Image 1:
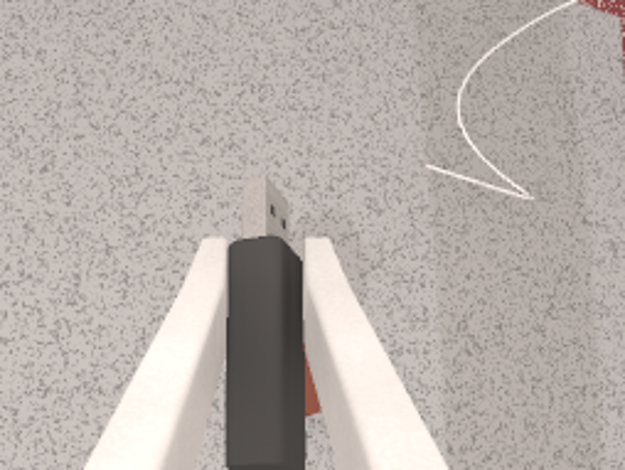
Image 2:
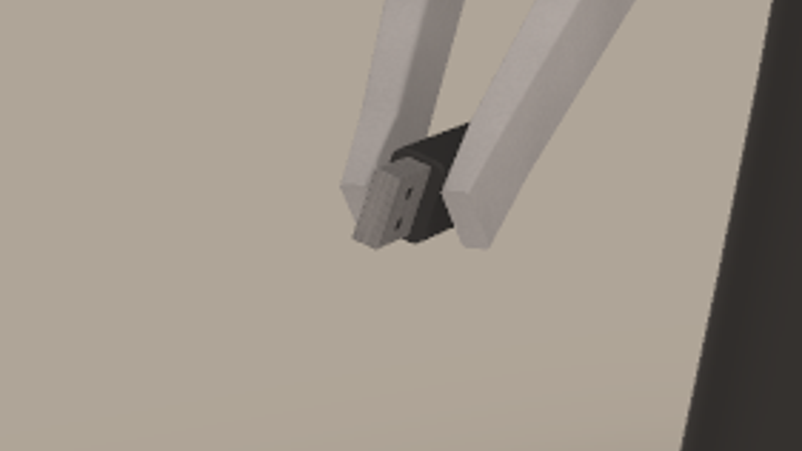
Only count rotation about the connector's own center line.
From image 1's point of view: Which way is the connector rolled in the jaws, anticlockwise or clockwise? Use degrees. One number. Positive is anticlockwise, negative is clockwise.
21

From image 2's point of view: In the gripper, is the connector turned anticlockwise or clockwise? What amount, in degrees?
clockwise, 21 deg

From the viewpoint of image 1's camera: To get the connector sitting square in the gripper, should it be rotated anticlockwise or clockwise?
clockwise

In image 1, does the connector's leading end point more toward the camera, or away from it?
away
